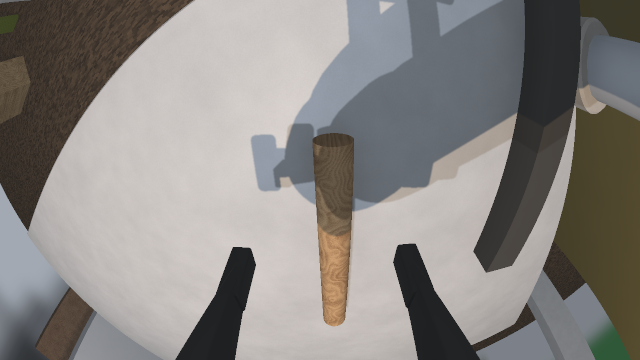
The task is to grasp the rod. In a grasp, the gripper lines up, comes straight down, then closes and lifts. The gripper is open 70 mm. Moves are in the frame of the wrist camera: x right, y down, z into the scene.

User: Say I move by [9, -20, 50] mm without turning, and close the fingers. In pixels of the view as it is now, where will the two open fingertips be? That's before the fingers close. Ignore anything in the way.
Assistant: [285, 205] and [386, 203]

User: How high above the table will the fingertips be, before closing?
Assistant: 7 mm

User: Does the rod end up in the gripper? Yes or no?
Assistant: Yes

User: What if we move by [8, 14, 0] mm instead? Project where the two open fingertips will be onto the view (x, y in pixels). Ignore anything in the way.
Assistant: [271, 283] and [407, 278]

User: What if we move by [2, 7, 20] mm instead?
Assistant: [266, 257] and [387, 254]

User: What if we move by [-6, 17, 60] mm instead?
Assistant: [268, 253] and [361, 252]

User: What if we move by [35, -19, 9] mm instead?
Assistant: [323, 218] and [447, 211]

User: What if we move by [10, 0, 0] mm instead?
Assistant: [273, 257] and [412, 252]

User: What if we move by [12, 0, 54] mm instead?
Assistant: [291, 233] and [388, 230]

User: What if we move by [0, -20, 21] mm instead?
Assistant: [262, 212] and [385, 209]

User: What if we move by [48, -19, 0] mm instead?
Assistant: [352, 220] and [476, 212]
